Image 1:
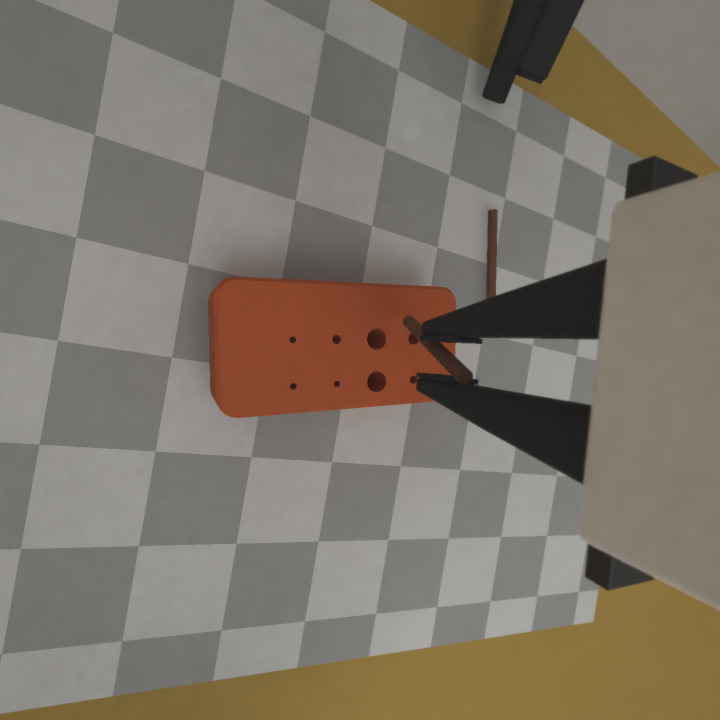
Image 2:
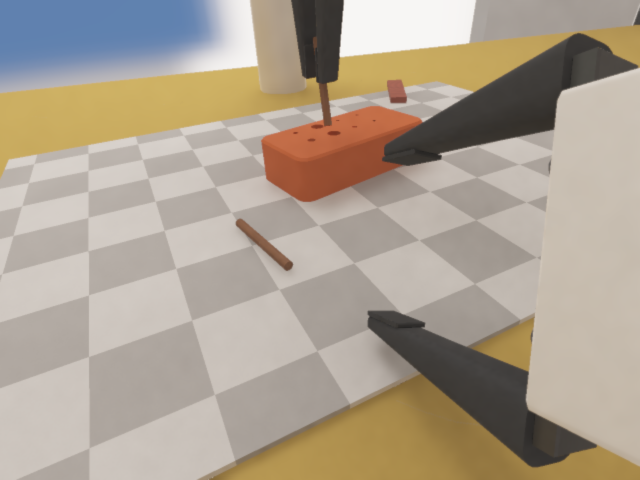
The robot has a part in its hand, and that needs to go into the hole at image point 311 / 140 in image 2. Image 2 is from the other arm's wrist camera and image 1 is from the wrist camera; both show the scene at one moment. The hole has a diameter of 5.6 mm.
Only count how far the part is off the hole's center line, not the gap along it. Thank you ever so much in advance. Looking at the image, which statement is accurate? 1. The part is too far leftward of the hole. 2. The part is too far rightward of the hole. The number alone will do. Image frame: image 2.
2

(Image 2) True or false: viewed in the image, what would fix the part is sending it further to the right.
False

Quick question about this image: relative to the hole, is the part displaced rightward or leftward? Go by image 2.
It's displaced rightward.

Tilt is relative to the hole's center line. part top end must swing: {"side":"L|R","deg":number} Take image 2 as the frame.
{"side":"R","deg":5}

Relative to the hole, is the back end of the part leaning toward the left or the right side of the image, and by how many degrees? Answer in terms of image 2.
Toward the left side, 5 degrees

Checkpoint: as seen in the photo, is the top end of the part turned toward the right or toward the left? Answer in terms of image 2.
left

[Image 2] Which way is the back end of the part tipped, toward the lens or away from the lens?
Away from the lens

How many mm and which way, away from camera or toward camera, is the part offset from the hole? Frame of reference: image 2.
1.3 mm toward the camera.
